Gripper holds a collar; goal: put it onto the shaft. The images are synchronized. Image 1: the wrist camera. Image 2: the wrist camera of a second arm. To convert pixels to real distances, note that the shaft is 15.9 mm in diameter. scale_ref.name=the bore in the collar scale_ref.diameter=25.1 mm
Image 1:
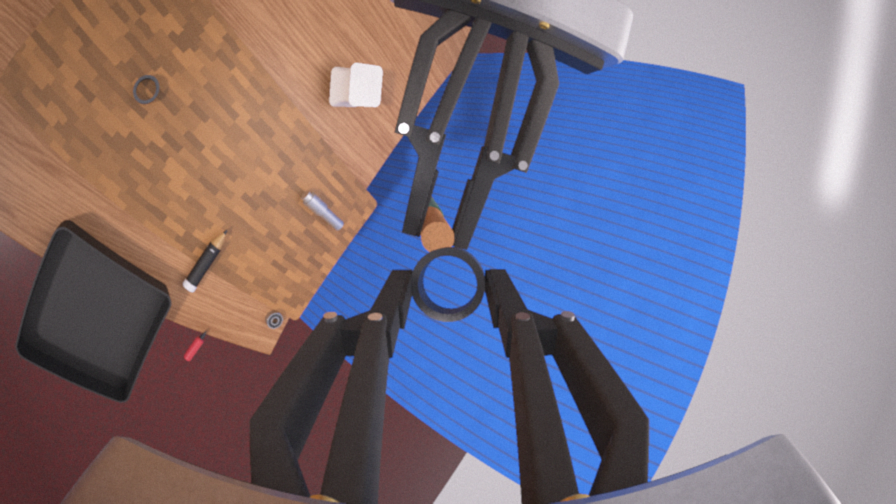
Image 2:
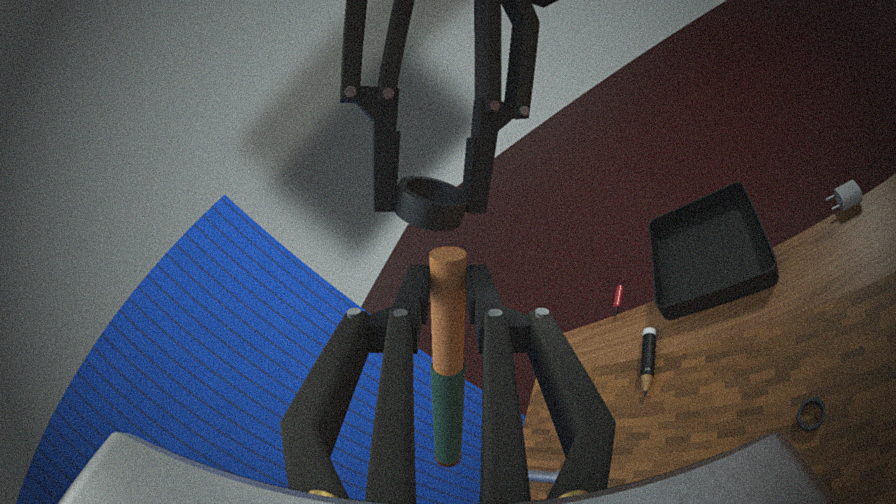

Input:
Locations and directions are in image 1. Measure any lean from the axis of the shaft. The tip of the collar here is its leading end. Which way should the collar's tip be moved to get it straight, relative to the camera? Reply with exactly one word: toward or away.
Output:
toward
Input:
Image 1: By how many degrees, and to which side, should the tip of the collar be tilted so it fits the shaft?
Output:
9° to the left
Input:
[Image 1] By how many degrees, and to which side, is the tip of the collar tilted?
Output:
9° to the right
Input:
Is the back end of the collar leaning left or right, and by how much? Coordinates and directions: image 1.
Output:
Left, 9°
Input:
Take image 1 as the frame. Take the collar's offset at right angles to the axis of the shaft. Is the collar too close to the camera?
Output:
No.
